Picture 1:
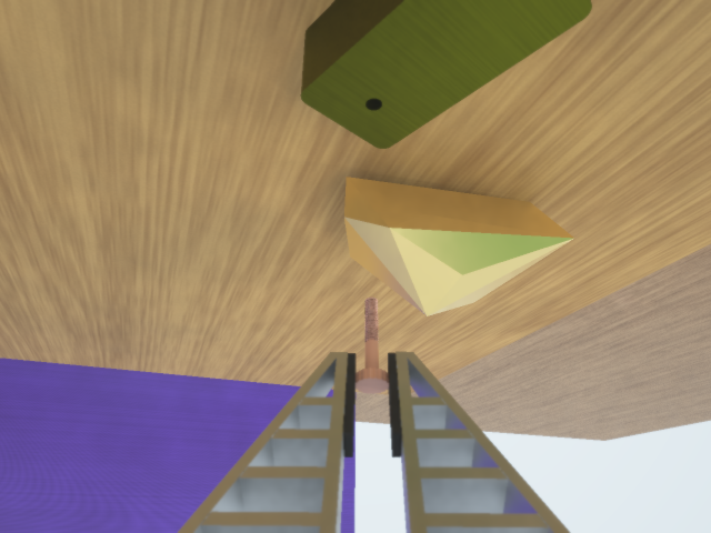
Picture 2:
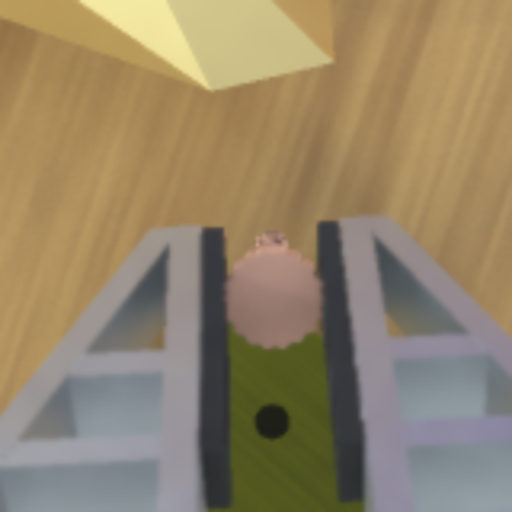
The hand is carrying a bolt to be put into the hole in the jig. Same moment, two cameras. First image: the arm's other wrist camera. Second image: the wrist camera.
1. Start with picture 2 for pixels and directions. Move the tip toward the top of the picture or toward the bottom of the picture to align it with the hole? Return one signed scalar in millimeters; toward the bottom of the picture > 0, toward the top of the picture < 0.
+17.8
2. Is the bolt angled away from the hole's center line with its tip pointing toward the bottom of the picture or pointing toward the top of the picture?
up
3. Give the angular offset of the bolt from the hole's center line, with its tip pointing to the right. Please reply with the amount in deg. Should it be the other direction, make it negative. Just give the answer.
-1
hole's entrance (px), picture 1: [373, 104]
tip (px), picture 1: [371, 300]
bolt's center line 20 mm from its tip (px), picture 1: [372, 379]
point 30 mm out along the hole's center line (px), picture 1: [375, 212]
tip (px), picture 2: [270, 247]
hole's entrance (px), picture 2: [272, 421]
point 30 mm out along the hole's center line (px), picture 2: [271, 445]
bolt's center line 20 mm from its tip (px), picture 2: [273, 296]
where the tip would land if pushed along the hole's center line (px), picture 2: [271, 263]
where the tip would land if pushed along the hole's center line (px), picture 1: [370, 152]
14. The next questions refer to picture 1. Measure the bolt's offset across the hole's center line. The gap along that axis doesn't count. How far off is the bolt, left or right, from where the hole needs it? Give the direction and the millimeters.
1.0 mm left
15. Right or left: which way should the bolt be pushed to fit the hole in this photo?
It should be pushed to the right.
